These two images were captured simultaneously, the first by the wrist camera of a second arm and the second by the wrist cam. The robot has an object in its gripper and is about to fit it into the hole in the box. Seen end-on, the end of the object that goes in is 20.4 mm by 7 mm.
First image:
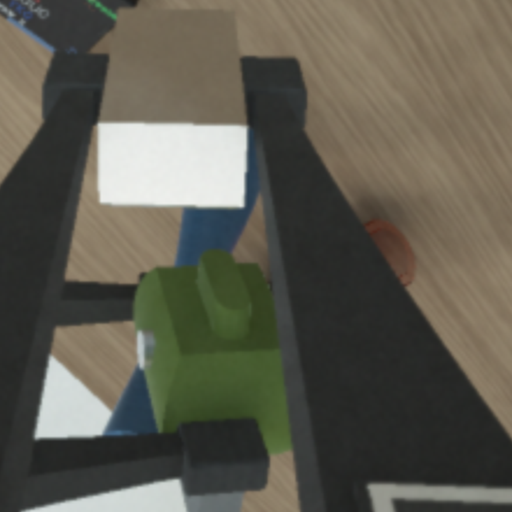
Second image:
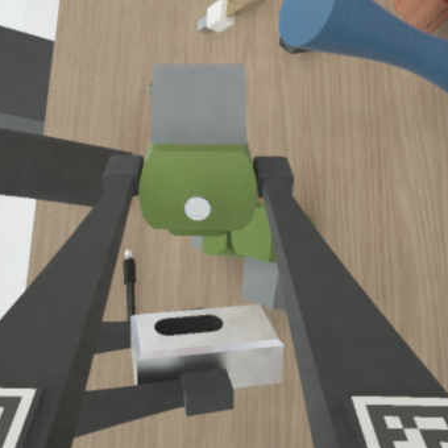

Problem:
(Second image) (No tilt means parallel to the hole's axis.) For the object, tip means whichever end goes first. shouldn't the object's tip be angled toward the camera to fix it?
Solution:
yes
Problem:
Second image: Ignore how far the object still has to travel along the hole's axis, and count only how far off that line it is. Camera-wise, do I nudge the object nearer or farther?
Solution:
nearer
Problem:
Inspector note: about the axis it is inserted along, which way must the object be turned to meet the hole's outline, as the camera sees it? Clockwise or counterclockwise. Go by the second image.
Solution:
counterclockwise
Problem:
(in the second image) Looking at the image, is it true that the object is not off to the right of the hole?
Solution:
No
